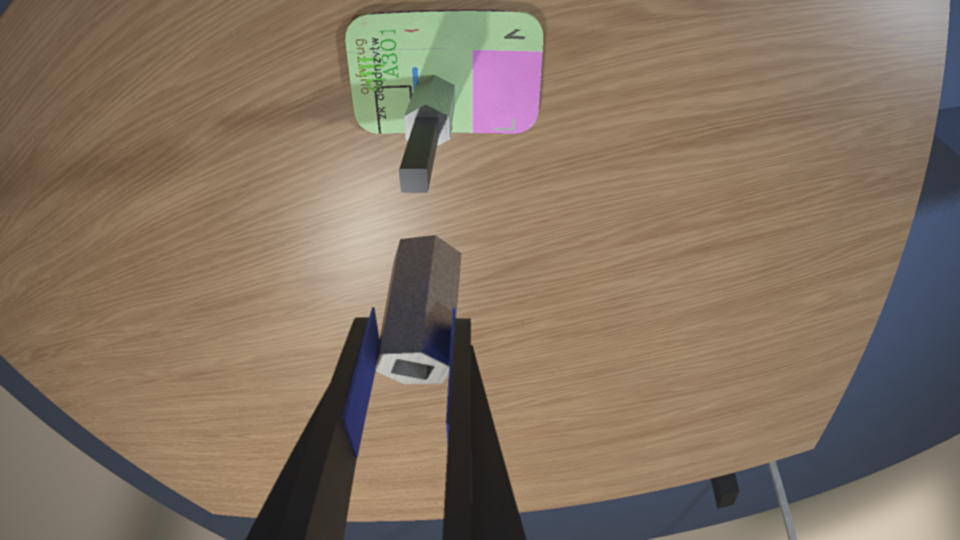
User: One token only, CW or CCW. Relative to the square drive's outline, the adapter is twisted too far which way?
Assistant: CW
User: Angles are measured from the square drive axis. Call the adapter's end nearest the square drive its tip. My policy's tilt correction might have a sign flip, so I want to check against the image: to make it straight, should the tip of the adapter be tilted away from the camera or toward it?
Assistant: The tip should be tilted away from the camera.
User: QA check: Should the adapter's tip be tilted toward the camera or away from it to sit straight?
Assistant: The tip should be tilted 11° away from the camera.
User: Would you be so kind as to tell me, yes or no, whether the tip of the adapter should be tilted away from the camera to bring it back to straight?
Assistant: Yes
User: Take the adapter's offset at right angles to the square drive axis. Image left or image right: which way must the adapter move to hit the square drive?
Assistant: Image left
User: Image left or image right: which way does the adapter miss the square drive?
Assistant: Image right
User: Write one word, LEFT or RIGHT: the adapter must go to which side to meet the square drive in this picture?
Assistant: LEFT
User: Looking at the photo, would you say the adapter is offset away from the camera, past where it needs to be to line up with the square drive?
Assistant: Yes
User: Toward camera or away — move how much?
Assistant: 5.5 mm toward the camera.
